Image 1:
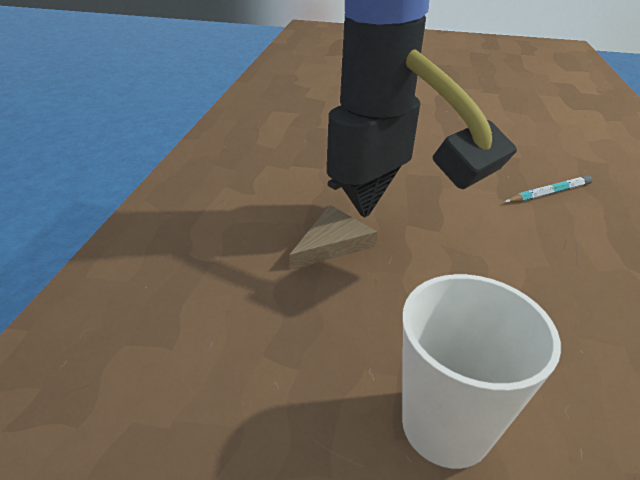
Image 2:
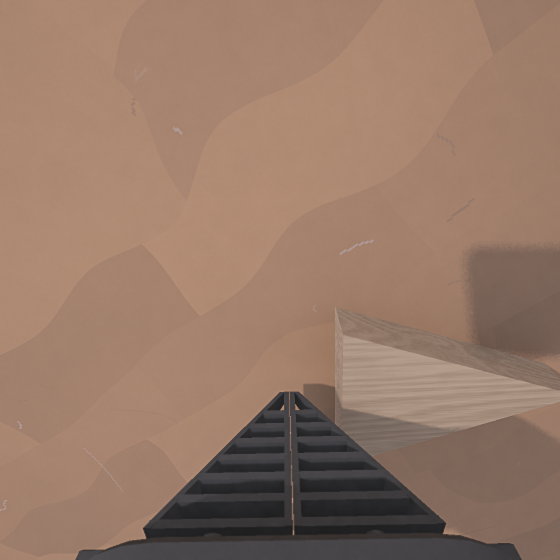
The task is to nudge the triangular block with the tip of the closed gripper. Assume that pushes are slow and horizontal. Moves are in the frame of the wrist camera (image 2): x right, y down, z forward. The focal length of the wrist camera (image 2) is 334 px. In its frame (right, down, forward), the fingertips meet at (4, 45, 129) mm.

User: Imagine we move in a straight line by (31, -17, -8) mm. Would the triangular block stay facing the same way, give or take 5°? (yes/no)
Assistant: no

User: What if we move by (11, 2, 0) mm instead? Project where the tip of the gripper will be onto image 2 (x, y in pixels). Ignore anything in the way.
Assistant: (318, 403)
